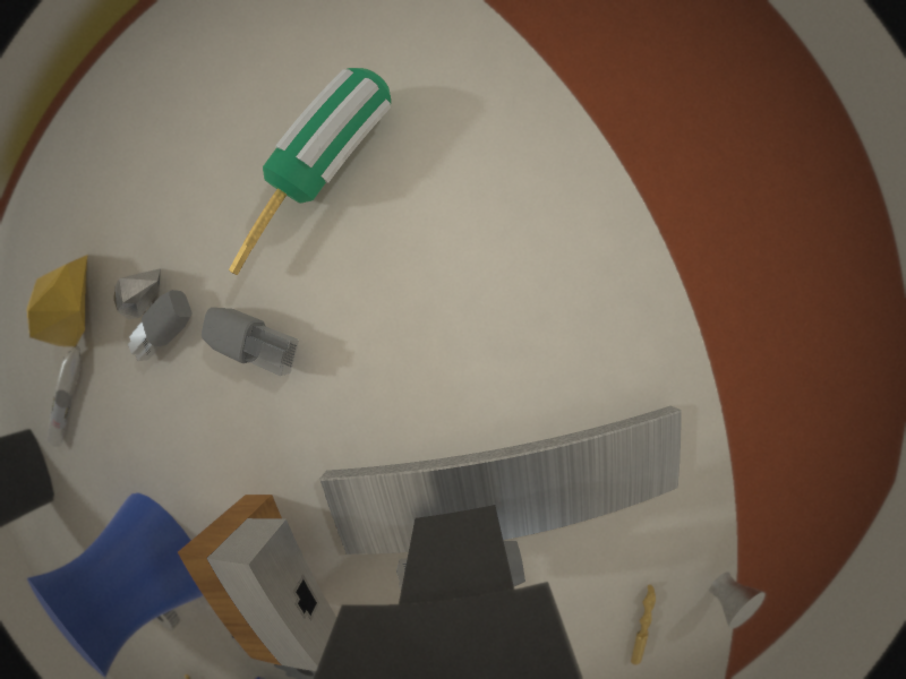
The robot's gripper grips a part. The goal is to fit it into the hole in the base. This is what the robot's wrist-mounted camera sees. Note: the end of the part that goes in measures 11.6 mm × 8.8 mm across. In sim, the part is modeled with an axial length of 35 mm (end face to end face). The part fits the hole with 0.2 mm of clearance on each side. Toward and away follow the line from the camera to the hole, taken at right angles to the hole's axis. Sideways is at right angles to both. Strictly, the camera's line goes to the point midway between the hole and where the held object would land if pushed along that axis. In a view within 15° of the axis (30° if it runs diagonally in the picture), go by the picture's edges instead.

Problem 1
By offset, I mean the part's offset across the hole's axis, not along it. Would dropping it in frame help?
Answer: Yes
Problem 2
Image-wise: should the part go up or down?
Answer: Down
